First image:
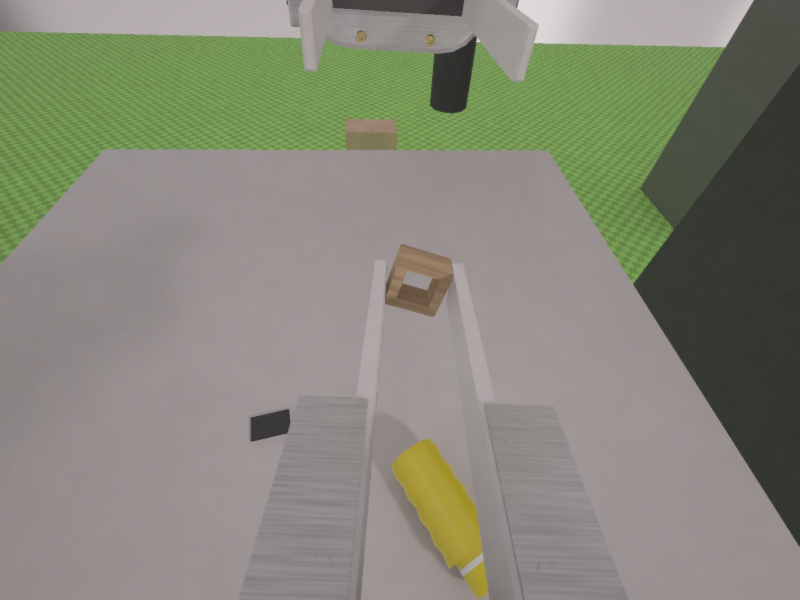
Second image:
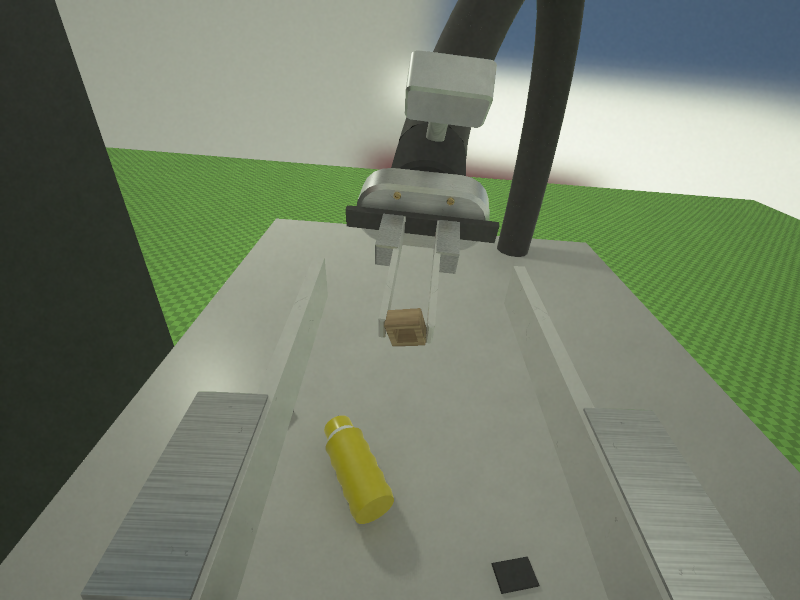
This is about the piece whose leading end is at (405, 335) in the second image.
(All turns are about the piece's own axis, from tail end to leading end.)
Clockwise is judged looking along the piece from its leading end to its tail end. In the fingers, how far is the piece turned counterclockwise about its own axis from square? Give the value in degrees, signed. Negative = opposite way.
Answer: 16
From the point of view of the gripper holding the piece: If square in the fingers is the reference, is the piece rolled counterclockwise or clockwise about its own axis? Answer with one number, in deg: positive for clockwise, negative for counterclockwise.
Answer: 16
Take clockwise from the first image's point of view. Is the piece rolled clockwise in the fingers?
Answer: yes
